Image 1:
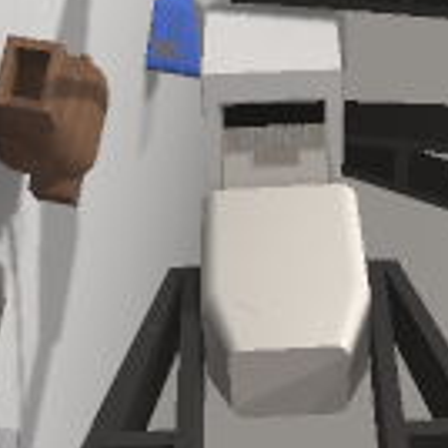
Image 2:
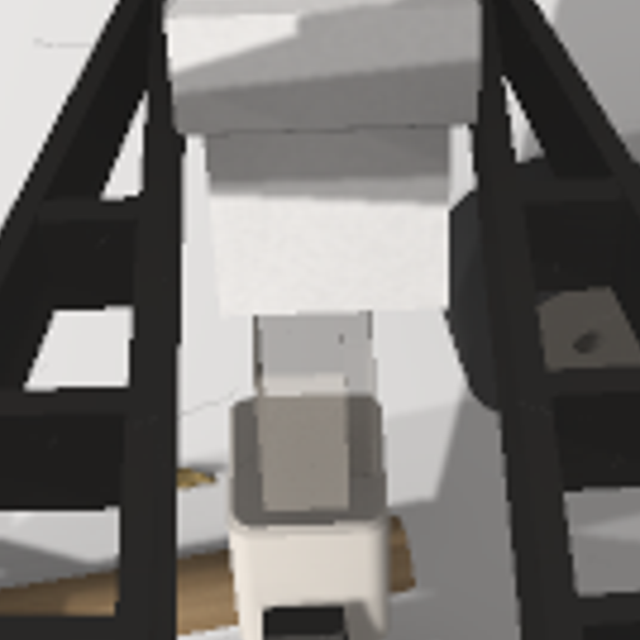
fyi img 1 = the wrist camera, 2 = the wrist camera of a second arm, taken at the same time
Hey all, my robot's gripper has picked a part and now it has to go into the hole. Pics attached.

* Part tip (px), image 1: (274, 148)
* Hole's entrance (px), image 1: (274, 126)
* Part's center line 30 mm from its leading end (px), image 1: (286, 334)
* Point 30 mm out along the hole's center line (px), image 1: (280, 295)
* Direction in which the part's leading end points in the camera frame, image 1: [-0.06, -0.71, 0.70]
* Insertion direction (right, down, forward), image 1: [-0.04, -0.72, 0.70]
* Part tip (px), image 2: (298, 322)
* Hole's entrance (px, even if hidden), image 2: (331, 235)
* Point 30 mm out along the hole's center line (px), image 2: (342, 506)
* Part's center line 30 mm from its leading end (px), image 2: (313, 573)
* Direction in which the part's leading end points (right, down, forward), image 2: [-0.02, -0.81, -0.58]
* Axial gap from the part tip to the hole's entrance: 8.5 mm
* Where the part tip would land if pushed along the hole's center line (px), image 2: (293, 236)
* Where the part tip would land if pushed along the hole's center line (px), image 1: (273, 107)
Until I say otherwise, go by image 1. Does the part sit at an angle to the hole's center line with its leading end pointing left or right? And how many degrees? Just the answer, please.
Left, 1°
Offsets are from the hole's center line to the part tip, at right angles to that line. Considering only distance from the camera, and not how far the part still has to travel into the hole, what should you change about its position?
Move it farther from the camera
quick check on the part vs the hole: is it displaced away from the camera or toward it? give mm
toward the camera, 2.7 mm
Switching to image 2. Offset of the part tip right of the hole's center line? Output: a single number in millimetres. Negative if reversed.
-2.7
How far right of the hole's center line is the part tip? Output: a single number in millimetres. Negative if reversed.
-2.7
